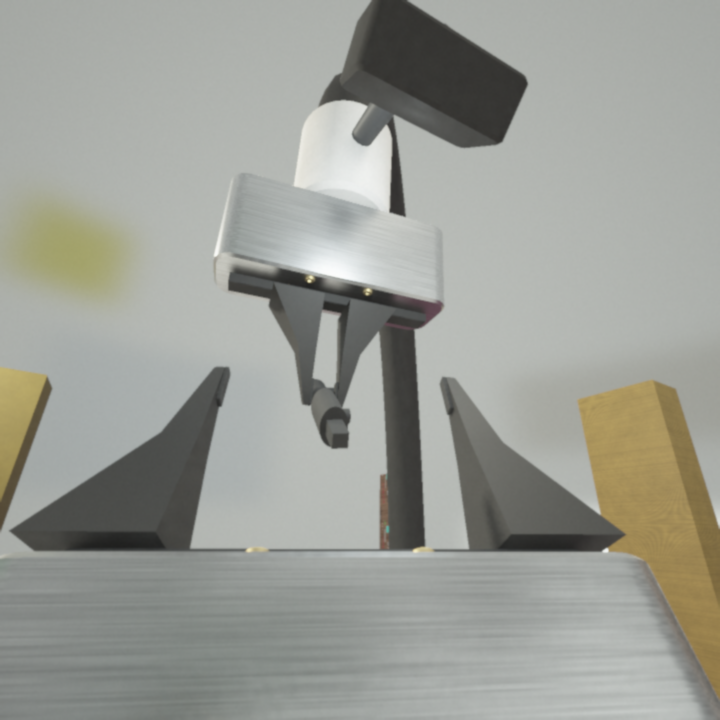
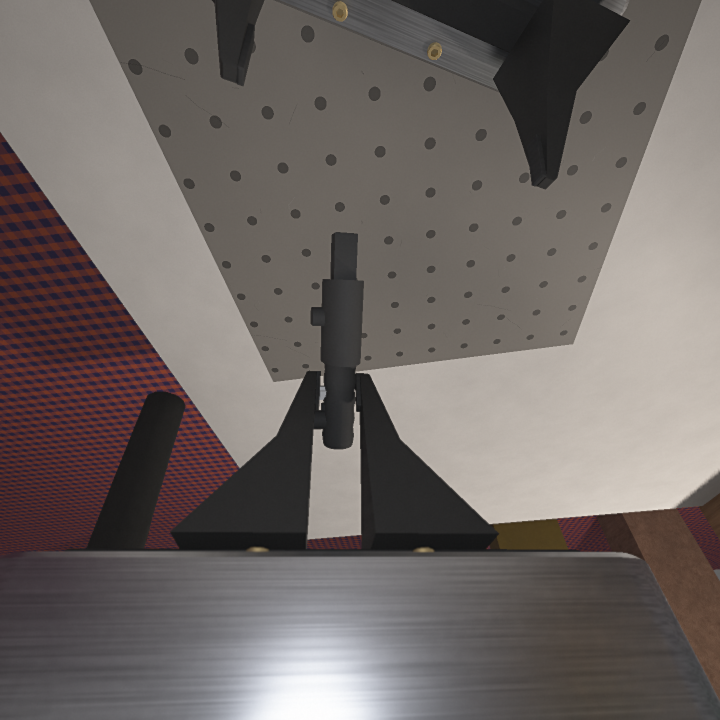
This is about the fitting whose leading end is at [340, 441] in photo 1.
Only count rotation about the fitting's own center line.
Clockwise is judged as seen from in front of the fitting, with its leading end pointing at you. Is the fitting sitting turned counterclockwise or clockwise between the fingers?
counterclockwise

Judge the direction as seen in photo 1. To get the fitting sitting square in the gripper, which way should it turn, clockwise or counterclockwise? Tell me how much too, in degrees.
clockwise, 8 deg

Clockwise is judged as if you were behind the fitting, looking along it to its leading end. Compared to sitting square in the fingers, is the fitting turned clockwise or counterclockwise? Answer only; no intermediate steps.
clockwise
